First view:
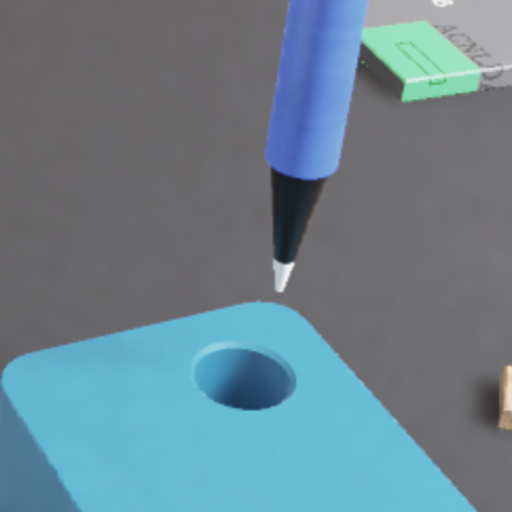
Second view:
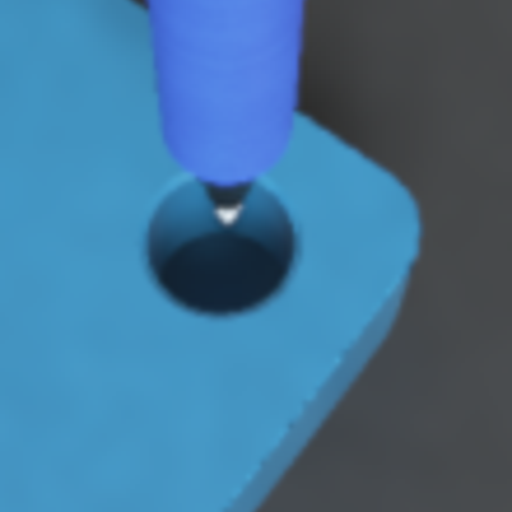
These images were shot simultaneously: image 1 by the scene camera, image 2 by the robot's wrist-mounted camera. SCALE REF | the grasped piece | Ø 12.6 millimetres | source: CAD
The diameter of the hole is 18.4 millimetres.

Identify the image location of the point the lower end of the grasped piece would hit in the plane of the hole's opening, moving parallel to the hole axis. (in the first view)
(263, 379)

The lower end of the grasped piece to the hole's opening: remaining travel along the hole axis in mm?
21 mm

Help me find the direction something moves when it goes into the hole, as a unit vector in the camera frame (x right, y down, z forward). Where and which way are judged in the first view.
[-0.07, 0.84, 0.53]

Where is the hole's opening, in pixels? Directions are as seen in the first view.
(242, 374)

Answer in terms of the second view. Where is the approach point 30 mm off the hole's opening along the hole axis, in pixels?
(218, 154)

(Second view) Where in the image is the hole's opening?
(220, 240)

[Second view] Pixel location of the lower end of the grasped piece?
(227, 215)

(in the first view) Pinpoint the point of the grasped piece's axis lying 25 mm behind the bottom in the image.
(298, 174)

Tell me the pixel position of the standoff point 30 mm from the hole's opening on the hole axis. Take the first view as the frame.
(264, 245)

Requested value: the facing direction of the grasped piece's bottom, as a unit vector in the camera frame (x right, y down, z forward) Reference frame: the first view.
[-0.07, 0.84, 0.53]

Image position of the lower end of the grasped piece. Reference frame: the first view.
(278, 289)

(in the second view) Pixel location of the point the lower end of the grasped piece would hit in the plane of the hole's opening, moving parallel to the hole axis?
(228, 270)

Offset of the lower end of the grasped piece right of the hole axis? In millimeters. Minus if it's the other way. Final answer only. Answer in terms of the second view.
1

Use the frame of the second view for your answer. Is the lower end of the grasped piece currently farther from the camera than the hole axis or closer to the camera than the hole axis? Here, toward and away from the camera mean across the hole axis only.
Closer
